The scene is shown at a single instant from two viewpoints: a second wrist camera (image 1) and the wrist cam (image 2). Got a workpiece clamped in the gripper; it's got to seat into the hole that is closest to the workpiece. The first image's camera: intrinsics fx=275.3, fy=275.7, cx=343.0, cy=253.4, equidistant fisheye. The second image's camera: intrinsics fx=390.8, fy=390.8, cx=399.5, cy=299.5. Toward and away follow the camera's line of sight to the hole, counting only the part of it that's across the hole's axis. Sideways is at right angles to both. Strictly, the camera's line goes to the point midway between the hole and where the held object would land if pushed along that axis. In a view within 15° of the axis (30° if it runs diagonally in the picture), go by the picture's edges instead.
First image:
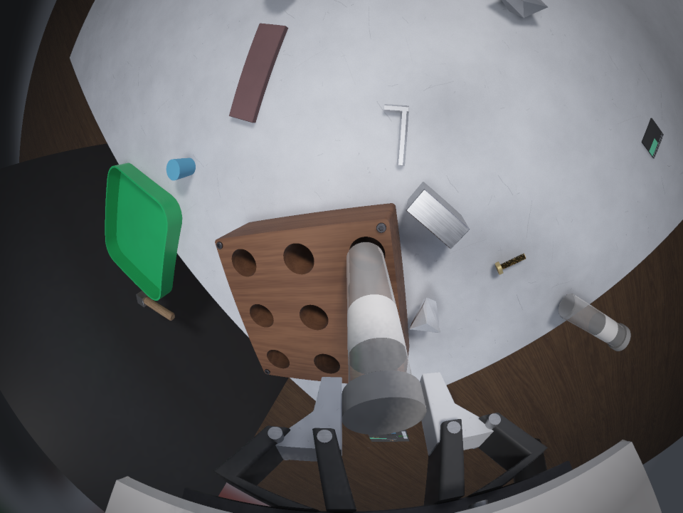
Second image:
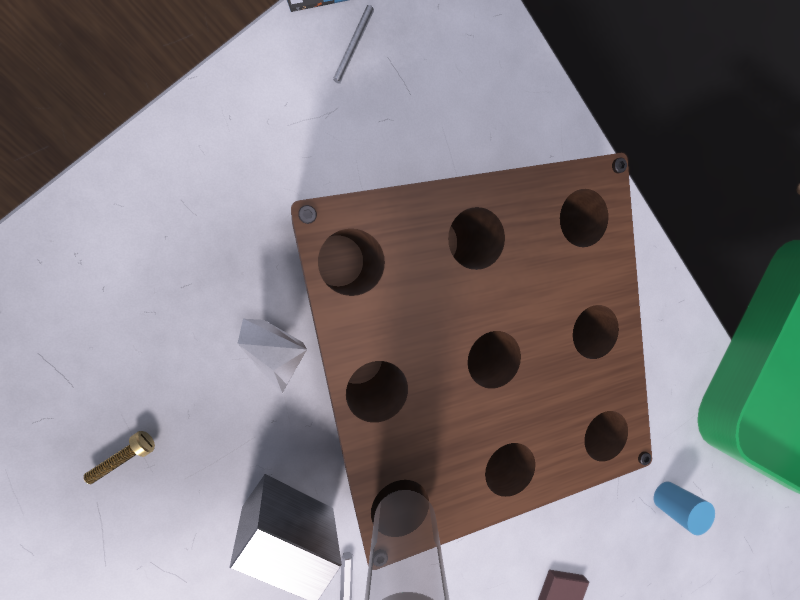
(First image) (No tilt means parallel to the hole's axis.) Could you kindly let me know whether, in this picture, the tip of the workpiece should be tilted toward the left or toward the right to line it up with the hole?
The tip should be tilted toward the right.
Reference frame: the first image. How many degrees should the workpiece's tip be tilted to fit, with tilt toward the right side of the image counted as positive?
16°
